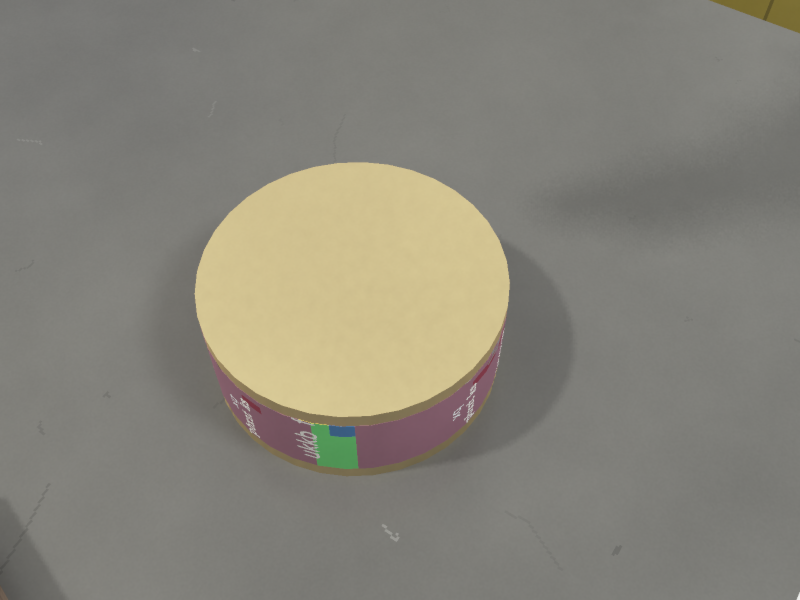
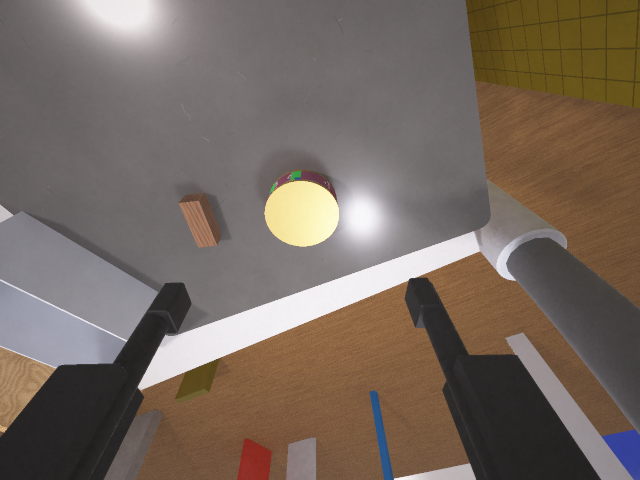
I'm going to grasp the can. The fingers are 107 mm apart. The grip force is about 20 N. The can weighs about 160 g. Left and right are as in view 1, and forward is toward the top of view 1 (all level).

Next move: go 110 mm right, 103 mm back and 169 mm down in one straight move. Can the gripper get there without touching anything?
Yes
